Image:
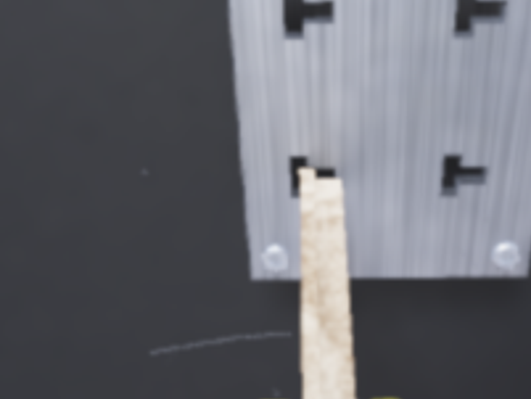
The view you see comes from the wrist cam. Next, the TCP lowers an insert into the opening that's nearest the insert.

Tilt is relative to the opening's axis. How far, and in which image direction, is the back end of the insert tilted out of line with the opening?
2° to the right

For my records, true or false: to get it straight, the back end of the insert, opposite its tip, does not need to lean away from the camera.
True

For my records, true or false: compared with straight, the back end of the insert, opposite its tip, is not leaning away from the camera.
False

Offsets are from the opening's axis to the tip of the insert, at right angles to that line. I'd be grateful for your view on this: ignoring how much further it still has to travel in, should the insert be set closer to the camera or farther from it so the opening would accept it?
closer

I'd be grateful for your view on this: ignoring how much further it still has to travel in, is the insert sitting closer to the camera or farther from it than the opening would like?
farther

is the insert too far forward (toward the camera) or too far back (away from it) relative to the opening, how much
too far back, 0.8 mm

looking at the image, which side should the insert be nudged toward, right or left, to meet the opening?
left
